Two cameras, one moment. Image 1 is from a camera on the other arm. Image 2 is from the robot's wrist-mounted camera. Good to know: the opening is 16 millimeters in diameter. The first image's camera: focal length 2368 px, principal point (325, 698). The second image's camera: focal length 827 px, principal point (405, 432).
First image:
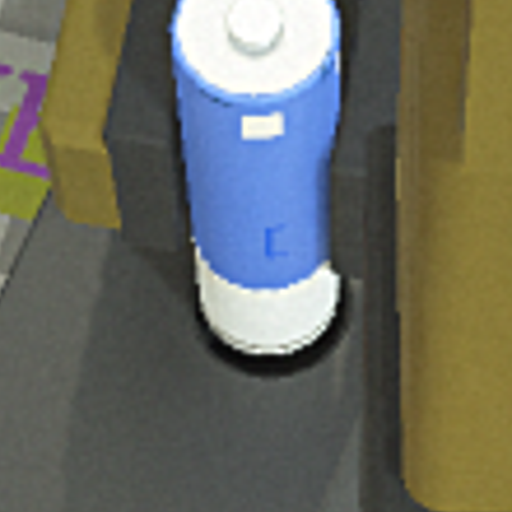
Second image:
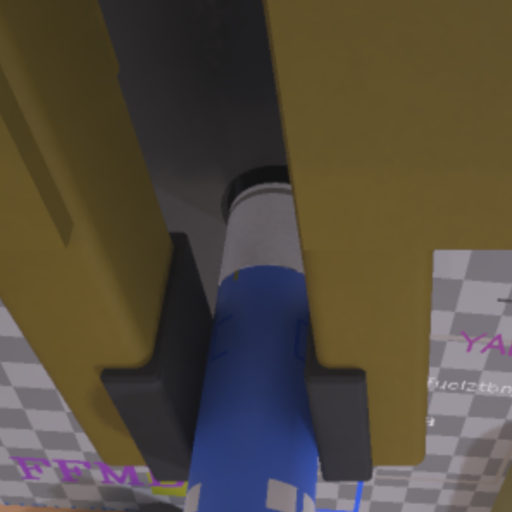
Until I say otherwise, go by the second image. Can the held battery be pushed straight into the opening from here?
Yes. It's lined up and straight, so guide it straight in.
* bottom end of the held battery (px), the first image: (268, 293)
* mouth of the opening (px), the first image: (270, 302)
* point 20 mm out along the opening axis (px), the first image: (265, 210)
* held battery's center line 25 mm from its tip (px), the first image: (262, 174)
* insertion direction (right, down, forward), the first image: [0.00, 0.29, 0.96]
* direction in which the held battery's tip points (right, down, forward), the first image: [0.00, 0.29, 0.96]
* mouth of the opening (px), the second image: (284, 214)
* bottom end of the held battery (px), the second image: (281, 220)
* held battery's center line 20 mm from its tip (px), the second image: (269, 334)
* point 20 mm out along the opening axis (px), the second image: (272, 326)
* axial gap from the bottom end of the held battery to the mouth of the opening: 1.5 mm
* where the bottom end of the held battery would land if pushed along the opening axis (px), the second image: (282, 213)
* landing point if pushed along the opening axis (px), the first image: (269, 299)
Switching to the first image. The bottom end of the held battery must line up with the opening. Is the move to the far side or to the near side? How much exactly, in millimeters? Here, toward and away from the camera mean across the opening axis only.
near side, 0.3 mm
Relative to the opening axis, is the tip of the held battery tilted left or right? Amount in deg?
0 deg
